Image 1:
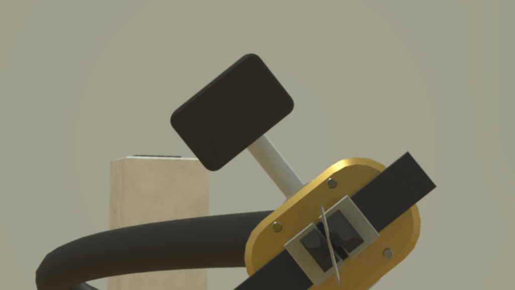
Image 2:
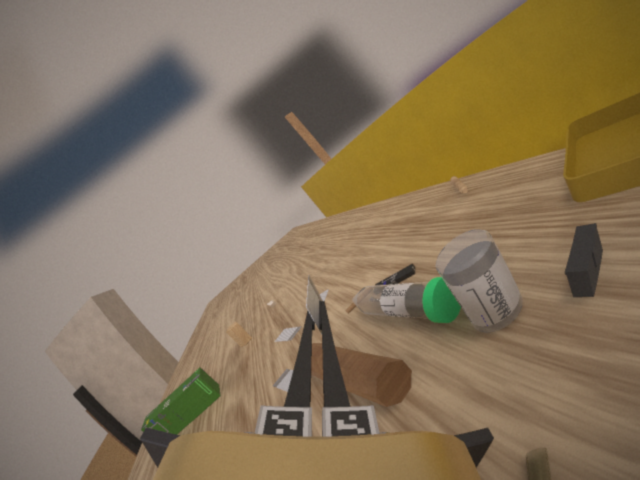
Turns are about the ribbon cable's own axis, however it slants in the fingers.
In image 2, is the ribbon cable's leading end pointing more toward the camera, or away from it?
away
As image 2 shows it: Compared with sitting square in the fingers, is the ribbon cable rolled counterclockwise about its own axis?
yes
